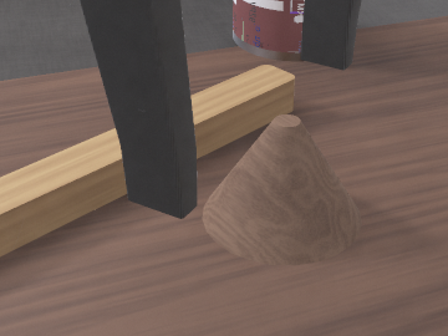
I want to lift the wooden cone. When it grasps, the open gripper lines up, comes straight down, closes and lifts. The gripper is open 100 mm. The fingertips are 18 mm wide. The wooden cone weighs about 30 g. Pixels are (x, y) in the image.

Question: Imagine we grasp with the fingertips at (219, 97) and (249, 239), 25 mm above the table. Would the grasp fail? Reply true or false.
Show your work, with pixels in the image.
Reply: Way in: clear.
The fingers overlap it by 8 mm from their tips.
They meet a corner or a slope.
That's too steep for friction to hold.
Answer: true
